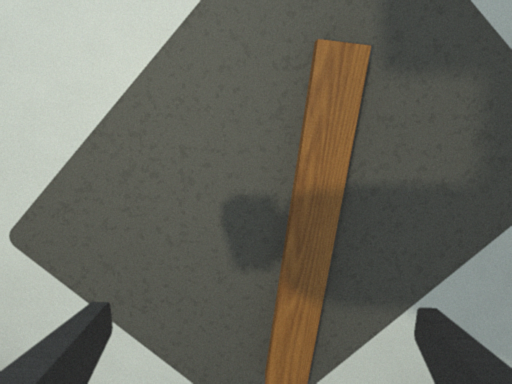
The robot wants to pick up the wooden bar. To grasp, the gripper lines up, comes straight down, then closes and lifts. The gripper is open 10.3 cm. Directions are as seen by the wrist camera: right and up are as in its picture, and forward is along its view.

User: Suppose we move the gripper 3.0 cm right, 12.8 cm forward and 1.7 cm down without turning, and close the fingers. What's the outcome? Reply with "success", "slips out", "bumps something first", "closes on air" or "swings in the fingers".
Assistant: closes on air
